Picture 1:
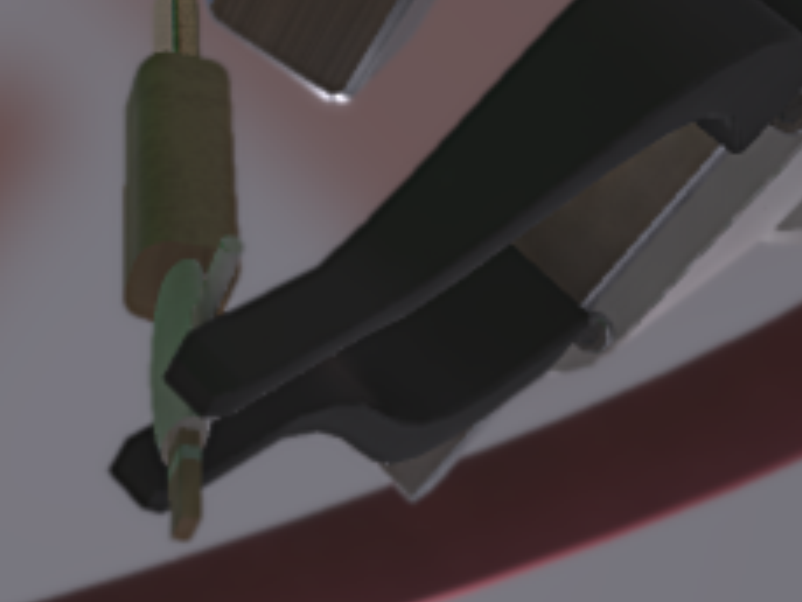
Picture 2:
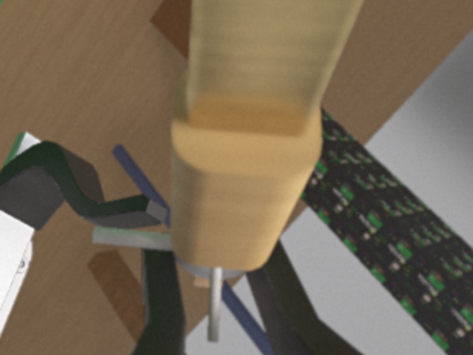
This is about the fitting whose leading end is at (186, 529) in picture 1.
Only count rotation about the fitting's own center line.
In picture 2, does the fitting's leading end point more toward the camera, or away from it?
away

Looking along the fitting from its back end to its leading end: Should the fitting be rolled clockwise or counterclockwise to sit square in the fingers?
counterclockwise

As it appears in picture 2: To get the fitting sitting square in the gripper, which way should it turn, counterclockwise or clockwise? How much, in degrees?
counterclockwise, 7 degrees

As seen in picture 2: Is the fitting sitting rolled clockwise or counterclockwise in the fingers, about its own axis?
clockwise
